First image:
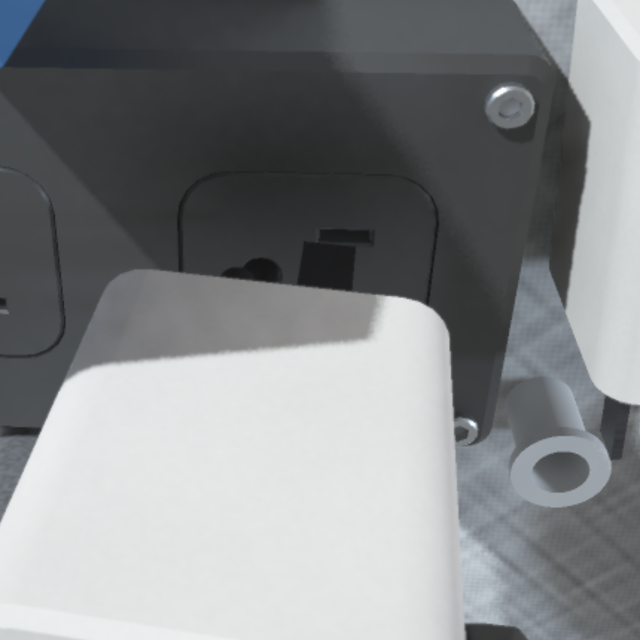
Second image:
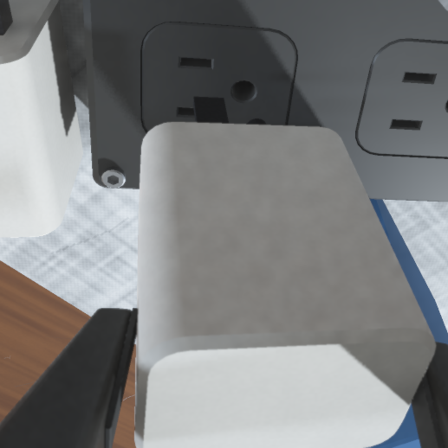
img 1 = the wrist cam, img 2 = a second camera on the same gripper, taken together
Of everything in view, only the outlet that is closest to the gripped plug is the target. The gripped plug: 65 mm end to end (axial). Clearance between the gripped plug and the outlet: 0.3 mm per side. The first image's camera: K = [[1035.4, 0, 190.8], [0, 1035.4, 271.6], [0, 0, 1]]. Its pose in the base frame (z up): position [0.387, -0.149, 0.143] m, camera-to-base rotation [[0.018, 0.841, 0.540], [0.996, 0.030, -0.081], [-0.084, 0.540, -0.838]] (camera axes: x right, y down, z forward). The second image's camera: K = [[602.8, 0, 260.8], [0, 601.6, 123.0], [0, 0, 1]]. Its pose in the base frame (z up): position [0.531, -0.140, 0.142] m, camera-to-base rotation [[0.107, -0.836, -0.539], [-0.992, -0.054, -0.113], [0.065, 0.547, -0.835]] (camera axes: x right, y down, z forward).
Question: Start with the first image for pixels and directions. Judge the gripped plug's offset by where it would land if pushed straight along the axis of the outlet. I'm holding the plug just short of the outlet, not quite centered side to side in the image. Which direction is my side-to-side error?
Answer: Leftward.

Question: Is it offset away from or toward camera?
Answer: Toward

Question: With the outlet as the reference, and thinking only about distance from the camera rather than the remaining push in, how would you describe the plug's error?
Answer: Closer to the camera than the target

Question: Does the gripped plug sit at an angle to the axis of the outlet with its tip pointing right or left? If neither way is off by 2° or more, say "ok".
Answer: right

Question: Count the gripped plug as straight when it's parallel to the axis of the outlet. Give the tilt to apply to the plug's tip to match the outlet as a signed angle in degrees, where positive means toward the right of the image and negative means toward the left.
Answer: -5°

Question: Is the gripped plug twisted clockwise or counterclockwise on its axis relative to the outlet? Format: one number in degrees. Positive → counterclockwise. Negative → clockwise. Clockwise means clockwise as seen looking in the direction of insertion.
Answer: -2
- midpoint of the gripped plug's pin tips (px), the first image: (284, 286)
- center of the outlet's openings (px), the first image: (303, 277)
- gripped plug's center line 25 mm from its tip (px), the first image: (260, 414)
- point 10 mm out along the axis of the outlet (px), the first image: (304, 319)
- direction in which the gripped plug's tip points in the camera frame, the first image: [0.17, -0.53, 0.83]
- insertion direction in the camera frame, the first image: [0.08, -0.54, 0.84]
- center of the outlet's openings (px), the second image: (217, 90)
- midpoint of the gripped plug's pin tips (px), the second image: (229, 125)
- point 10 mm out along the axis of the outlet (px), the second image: (217, 113)
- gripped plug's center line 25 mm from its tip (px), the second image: (244, 201)
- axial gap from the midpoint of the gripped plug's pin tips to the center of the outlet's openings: 8 mm
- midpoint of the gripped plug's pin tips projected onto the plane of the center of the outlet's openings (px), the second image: (228, 105)
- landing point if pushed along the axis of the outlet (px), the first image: (284, 251)
